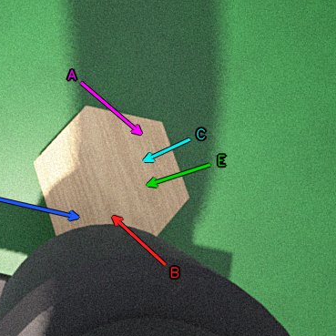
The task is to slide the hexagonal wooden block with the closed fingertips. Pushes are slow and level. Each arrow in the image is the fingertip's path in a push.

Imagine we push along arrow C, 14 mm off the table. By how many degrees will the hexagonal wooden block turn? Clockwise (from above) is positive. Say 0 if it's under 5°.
0
